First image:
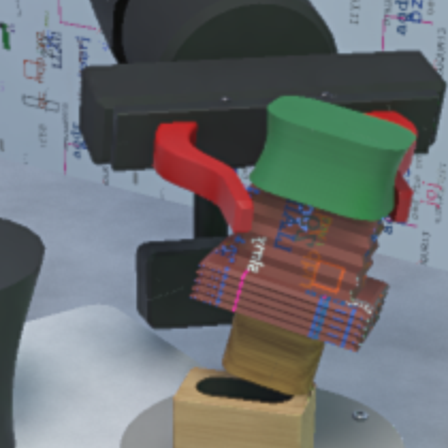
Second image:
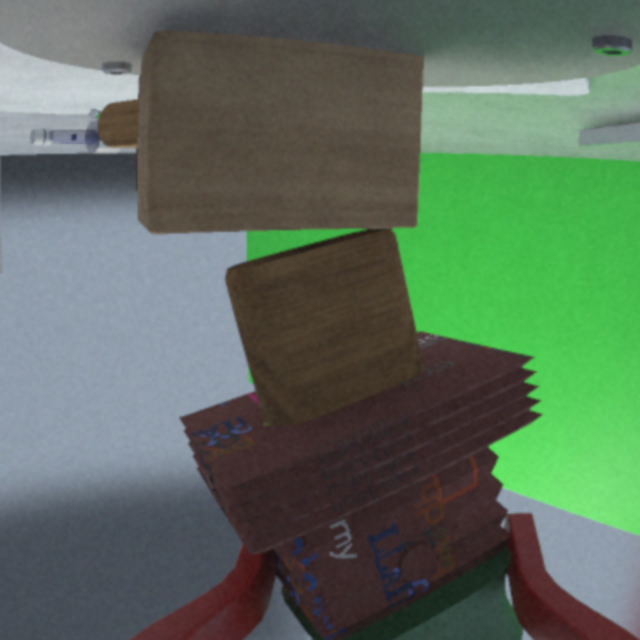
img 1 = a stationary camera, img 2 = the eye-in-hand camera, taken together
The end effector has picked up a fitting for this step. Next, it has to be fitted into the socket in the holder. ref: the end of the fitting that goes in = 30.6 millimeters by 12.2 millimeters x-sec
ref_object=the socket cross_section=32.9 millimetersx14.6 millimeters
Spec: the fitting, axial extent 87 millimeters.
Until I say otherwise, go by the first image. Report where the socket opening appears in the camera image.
[244, 389]

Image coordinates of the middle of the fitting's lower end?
[265, 378]

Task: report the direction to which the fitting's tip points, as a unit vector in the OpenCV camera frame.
[-0.19, 0.86, 0.47]

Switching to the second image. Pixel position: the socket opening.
[271, 223]

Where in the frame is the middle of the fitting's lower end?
[310, 246]

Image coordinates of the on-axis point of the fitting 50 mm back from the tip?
[377, 508]

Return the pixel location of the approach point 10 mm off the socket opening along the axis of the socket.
[271, 283]

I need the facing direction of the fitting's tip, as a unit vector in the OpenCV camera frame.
[-0.21, -0.96, -0.19]

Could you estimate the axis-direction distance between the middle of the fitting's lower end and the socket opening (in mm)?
3.7 mm

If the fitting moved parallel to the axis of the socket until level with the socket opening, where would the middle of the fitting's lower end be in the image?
[311, 224]

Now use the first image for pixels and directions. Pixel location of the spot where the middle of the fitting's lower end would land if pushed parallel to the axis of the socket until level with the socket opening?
[264, 388]

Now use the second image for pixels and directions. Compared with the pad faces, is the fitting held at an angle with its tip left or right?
Left

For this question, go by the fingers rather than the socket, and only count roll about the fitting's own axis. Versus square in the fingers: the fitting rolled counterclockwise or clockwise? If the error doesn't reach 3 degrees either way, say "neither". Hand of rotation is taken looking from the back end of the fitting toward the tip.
Clockwise

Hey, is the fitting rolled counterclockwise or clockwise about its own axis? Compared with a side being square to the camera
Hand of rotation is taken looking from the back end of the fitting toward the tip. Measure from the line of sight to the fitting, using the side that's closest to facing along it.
Clockwise

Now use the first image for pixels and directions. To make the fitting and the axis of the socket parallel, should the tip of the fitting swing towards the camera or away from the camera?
Away

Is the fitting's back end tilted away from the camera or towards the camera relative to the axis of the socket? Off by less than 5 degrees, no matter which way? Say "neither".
neither

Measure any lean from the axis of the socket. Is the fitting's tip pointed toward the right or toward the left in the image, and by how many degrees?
Toward the left, 14°
